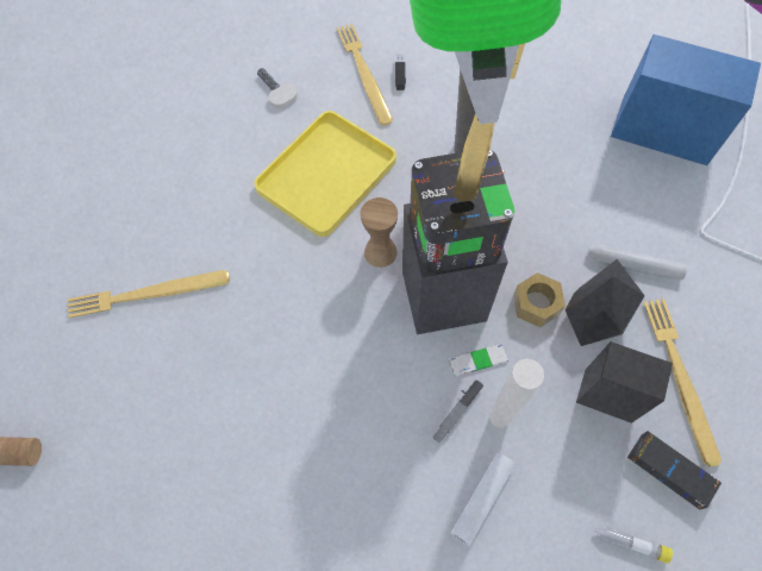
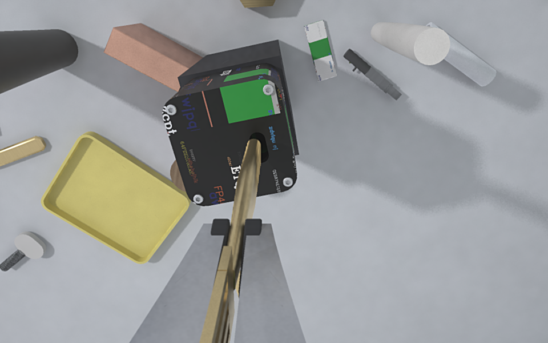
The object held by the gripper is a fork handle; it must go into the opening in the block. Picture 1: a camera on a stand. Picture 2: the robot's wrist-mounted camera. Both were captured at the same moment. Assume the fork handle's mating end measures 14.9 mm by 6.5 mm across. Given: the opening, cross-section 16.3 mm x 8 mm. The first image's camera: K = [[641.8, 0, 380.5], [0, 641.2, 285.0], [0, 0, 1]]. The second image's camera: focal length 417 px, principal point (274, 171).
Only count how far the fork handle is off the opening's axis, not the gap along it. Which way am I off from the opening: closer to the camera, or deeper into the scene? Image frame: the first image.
Deeper into the scene.
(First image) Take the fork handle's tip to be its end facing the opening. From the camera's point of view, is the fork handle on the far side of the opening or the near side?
The far side
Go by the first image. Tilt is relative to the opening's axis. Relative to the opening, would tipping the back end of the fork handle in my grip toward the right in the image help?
No
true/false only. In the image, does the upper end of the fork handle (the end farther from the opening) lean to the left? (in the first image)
false
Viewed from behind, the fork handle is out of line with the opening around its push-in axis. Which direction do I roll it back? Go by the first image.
Counterclockwise
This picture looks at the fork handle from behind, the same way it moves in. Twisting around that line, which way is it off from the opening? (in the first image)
Clockwise.
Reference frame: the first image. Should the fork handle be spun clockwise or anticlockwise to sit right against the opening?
anticlockwise
